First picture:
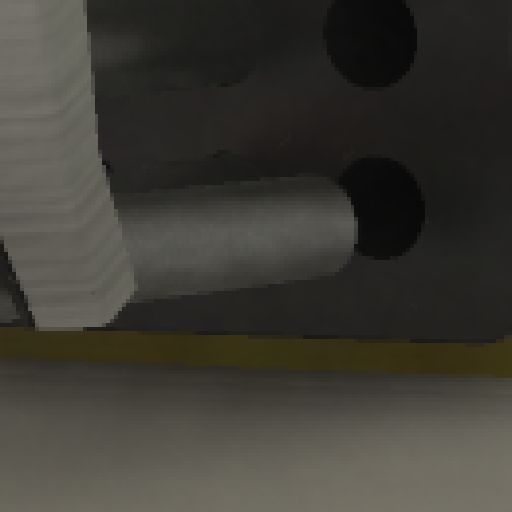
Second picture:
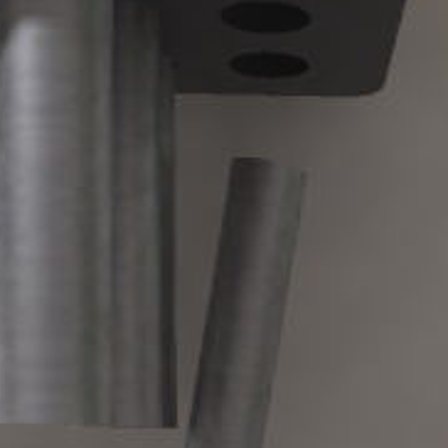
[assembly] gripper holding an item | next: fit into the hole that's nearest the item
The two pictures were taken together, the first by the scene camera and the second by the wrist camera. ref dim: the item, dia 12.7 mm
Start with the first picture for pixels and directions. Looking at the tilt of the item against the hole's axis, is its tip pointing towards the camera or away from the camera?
towards
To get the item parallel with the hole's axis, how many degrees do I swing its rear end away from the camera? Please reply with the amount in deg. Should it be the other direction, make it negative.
-9
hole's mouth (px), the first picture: (378, 207)
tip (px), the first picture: (315, 226)
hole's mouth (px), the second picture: (269, 65)
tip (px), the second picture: (269, 169)
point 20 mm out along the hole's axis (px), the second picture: (269, 188)
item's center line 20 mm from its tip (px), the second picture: (249, 288)
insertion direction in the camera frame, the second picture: [0.00, -1.00, -0.04]
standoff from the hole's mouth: 16.7 mm
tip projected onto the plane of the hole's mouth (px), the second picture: (269, 67)
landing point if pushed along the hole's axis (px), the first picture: (379, 214)
